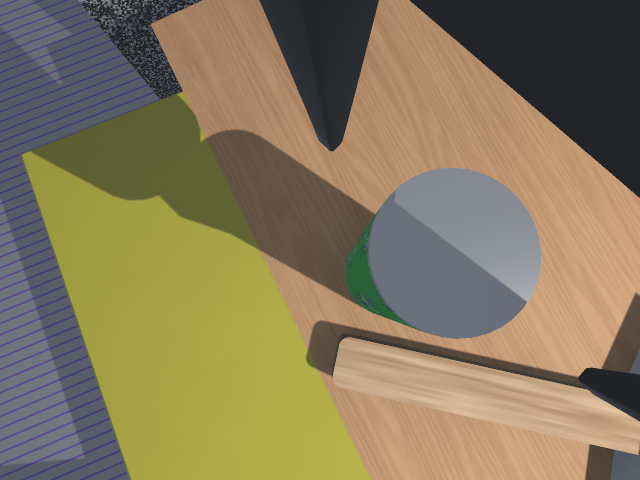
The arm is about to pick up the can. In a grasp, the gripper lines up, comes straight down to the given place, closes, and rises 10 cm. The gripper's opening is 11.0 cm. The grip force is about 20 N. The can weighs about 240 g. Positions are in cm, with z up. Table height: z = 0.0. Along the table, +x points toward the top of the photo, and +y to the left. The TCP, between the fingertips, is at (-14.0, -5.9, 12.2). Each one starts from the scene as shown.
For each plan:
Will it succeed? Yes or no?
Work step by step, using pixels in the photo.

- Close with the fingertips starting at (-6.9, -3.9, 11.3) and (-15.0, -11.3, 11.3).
Open fingertips: (386, 71) and (600, 286)
Their height above the table: 11.3 cm
Way in: clear.
Between the pads: nothing. They close 0.6 cm to the side of it.
Answer: No

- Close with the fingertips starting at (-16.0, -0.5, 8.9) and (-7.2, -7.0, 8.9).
Open fingertips: (298, 313) and (450, 107)
Their height above the table: 8.9 cm
Way in: clear.
The fingers overlap it by 4.5 cm from their tips.
They only catch its edge, so the first finger pushes it aside.
Answer: No
